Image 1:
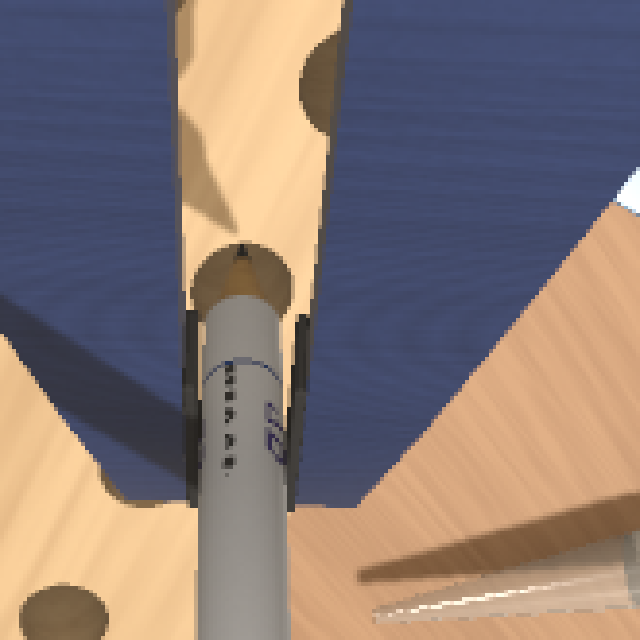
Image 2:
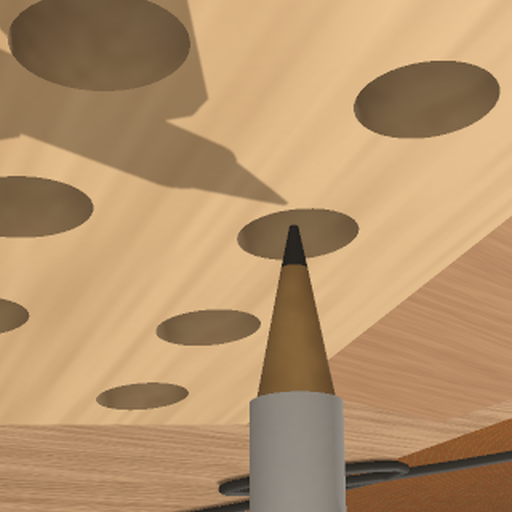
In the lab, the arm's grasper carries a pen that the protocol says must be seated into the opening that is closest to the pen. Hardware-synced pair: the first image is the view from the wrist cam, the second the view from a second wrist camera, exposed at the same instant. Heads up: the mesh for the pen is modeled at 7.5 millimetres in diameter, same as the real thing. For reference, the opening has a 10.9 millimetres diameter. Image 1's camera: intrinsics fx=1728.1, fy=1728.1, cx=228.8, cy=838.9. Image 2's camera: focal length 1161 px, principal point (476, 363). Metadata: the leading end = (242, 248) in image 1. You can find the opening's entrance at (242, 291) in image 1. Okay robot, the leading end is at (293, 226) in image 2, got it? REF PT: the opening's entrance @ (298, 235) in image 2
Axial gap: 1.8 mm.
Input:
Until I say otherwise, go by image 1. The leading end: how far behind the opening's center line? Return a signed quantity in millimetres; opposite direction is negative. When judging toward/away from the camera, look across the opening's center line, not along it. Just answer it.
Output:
-5.7
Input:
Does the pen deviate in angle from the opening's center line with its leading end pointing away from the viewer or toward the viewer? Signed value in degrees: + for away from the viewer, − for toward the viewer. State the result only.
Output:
-1
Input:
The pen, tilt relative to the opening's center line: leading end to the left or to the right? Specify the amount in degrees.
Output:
Right, 6°
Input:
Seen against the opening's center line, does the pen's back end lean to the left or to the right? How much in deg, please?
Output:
Left, 6°
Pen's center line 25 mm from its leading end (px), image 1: (242, 387)
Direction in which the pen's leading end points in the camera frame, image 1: [0.00, -0.74, 0.67]
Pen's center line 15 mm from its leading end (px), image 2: (296, 398)
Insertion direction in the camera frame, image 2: [-0.16, -0.94, 0.29]
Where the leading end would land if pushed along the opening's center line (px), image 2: (291, 207)
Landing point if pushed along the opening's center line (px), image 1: (240, 239)
